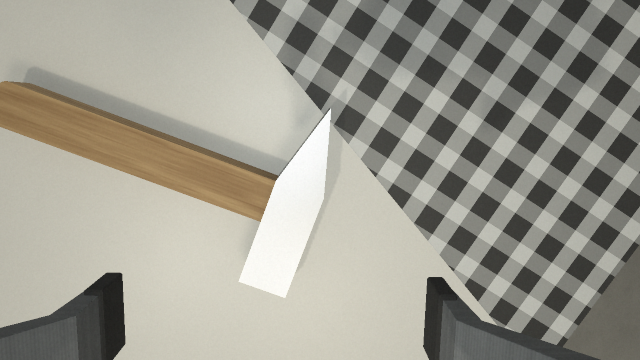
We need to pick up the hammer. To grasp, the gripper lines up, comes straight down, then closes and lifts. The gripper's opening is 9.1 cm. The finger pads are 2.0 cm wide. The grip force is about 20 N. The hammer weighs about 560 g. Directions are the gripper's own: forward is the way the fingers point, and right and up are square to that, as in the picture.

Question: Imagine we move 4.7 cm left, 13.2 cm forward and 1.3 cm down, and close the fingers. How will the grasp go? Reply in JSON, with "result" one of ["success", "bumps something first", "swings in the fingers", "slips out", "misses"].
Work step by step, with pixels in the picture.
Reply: Open fingertips: (132, 231) and (289, 234)
Their height above the table: 1.4 cm
Way in: a finger hits the hammer at (289, 260).
Answer: {"result": "bumps something first"}

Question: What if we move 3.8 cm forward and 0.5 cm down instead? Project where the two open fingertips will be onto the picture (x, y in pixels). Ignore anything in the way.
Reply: (164, 280) and (400, 283)

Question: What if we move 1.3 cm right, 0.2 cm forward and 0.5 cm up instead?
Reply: (170, 292) and (466, 296)

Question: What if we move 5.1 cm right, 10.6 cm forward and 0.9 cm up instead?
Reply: (301, 207) and (474, 210)

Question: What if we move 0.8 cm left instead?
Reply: (98, 308) and (398, 312)

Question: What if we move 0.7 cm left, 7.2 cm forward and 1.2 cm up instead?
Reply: (170, 215) and (372, 218)

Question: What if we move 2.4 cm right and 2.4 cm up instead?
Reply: (202, 232) and (508, 237)

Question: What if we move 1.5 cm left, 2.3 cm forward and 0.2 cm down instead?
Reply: (107, 285) and (366, 288)
